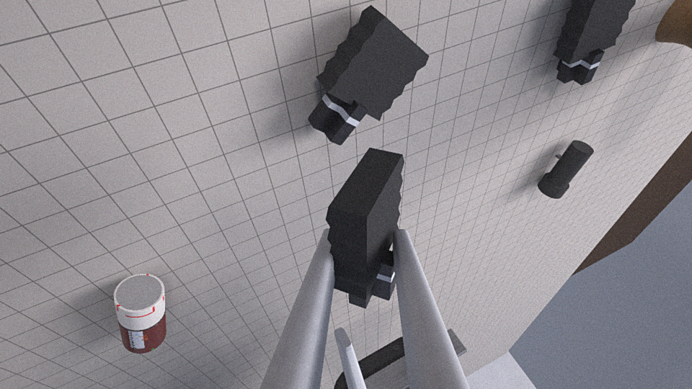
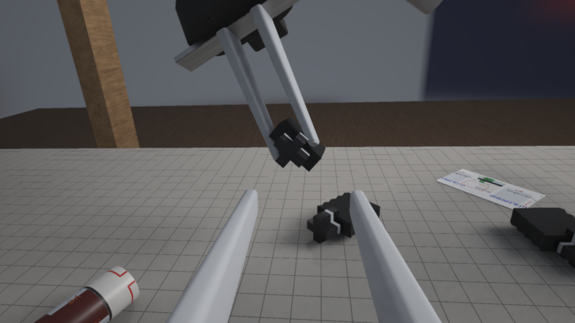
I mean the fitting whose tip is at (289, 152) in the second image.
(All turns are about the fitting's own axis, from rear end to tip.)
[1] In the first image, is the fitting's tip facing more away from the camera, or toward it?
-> away
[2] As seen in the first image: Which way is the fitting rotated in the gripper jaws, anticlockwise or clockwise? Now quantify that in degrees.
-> 21.1° clockwise
